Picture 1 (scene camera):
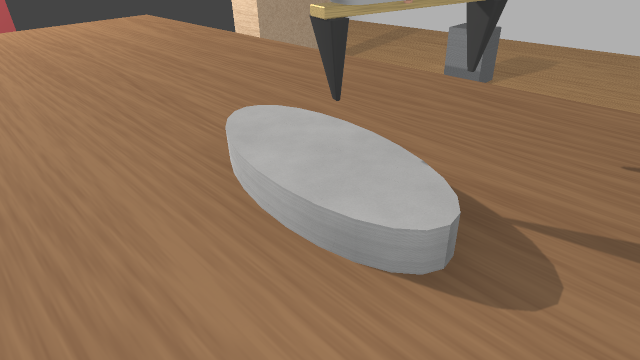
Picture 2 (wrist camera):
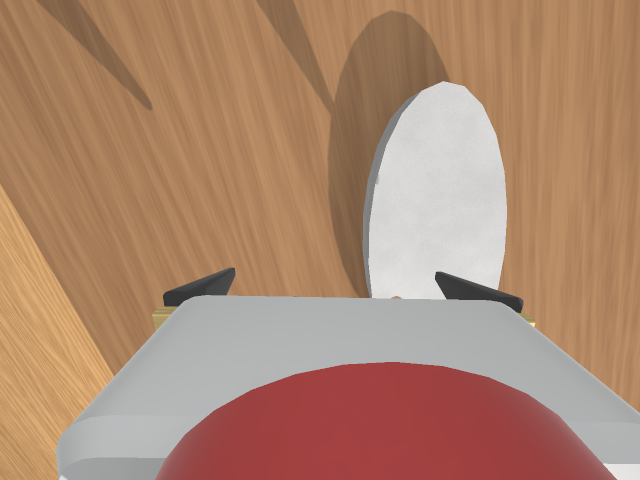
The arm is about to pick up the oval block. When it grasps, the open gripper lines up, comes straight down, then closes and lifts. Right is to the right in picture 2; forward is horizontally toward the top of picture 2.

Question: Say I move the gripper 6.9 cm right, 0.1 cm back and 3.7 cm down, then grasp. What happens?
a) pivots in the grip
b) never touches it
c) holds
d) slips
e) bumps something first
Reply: c

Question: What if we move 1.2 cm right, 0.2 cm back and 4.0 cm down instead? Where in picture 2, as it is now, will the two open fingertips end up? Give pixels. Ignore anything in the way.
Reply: (270, 249) and (428, 253)

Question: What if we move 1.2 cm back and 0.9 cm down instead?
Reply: (241, 283) and (426, 287)
